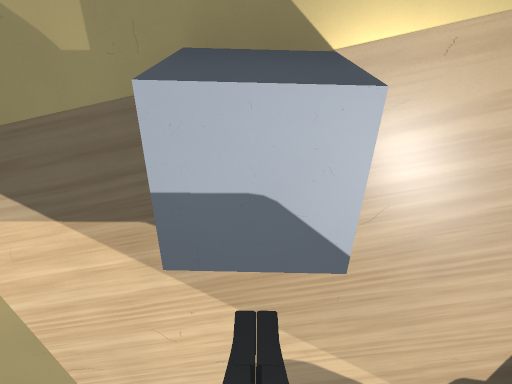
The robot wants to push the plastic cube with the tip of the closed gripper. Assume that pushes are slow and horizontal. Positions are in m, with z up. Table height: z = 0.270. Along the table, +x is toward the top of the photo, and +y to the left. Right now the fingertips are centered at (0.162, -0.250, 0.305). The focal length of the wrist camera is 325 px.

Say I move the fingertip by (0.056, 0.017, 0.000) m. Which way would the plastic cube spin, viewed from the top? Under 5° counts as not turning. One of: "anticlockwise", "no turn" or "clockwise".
clockwise

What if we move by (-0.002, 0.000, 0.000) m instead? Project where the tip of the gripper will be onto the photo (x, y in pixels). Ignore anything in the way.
(256, 325)

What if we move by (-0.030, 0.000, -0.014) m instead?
(256, 339)

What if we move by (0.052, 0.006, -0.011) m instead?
(237, 185)

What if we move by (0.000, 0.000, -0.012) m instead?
(256, 297)
